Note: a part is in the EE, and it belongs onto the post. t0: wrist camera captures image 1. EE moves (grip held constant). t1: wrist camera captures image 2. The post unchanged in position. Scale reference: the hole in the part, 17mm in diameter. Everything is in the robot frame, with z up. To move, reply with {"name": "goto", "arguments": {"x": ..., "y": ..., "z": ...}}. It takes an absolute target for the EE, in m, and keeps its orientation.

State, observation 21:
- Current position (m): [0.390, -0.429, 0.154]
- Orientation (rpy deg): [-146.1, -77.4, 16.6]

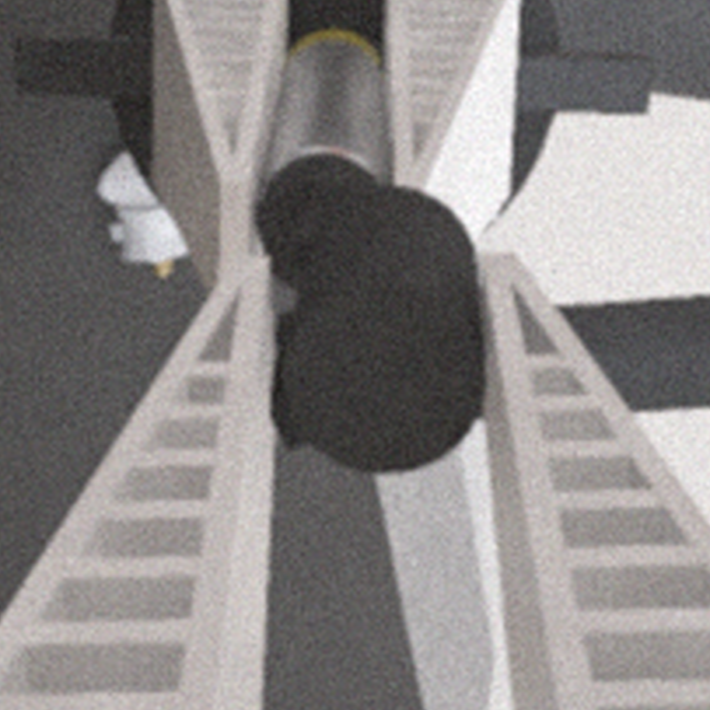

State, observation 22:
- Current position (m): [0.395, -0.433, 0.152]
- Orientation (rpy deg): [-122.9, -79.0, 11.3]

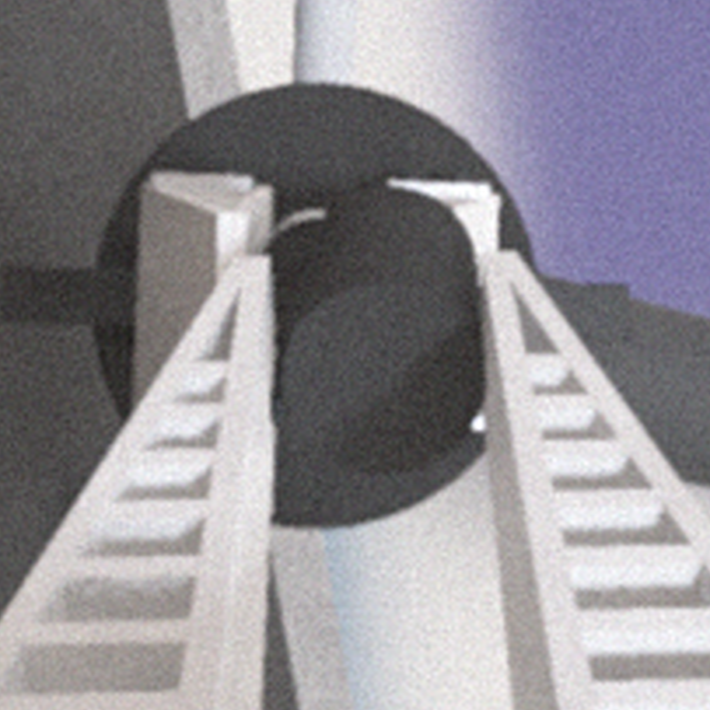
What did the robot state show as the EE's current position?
[0.395, -0.433, 0.152]
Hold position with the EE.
{"name": "goto", "arguments": {"x": 0.395, "y": -0.433, "z": 0.152}}
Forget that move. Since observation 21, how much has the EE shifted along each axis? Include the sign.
[0.005, -0.004, -0.002]
